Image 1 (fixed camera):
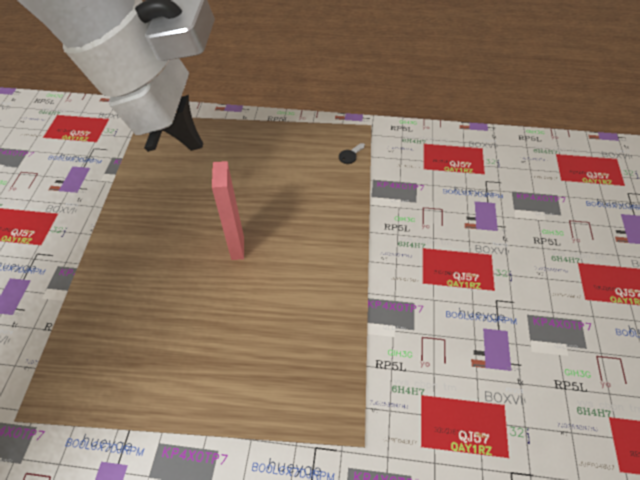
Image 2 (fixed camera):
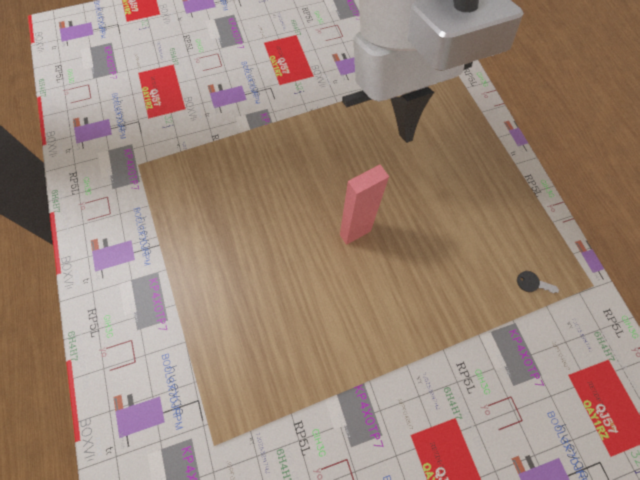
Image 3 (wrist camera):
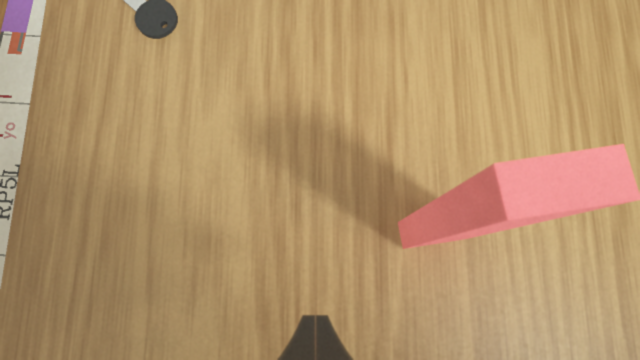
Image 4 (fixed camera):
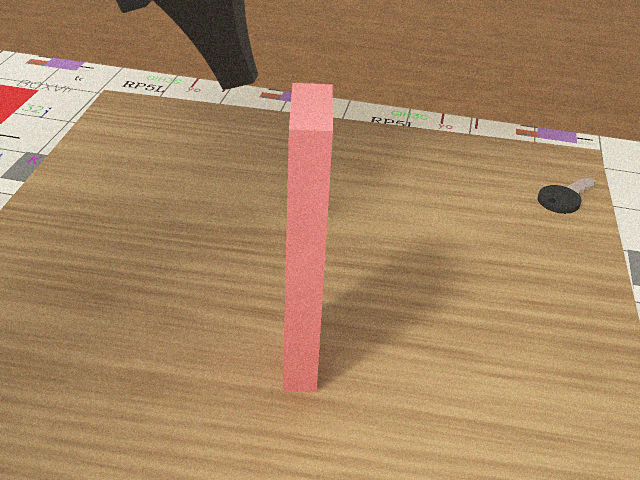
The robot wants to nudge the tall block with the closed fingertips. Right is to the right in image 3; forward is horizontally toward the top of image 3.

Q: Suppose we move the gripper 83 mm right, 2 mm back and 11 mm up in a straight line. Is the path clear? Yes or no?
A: Yes
